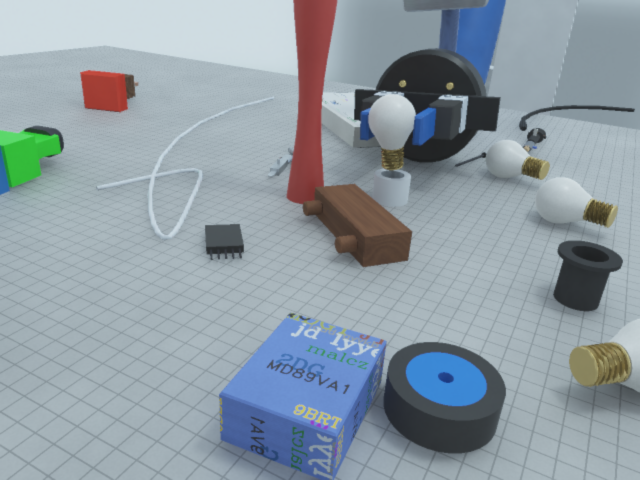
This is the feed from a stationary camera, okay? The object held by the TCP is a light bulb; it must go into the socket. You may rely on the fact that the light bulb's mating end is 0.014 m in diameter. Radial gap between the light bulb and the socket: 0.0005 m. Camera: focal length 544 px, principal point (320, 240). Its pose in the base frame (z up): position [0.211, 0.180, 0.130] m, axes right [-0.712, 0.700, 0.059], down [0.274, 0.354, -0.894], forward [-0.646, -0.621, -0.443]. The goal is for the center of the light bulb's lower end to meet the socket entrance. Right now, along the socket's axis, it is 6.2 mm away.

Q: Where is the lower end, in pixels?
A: (392, 165)
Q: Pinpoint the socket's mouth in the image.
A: (392, 174)
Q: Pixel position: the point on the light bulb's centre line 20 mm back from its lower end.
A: (392, 135)
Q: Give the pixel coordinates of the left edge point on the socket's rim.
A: (380, 173)
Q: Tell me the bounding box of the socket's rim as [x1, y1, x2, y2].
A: [380, 170, 404, 178]
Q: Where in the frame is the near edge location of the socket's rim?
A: (392, 178)
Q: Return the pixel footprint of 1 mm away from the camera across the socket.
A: 0.5
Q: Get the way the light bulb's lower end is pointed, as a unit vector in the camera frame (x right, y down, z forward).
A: [0.08, 0.83, 0.55]
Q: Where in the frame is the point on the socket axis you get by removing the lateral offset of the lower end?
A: (393, 165)
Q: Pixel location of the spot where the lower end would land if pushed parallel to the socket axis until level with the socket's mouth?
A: (391, 175)
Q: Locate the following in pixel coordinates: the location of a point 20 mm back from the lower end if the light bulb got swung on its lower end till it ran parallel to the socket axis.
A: (396, 134)
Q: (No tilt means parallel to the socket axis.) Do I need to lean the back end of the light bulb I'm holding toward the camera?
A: No.
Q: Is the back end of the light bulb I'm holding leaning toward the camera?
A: Yes.
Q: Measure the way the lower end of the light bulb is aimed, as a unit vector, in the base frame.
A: [-0.19, 0.01, -0.98]
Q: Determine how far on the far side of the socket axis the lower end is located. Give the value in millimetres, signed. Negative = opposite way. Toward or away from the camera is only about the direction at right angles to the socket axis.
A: -1.8
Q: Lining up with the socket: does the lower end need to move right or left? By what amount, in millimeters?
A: 0.9 mm right
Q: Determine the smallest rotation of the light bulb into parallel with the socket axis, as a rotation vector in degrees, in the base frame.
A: [-1, -11, 0]
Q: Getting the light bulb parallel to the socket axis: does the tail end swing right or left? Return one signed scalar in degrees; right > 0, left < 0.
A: 7
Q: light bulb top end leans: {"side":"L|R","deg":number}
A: {"side":"L","deg":7}
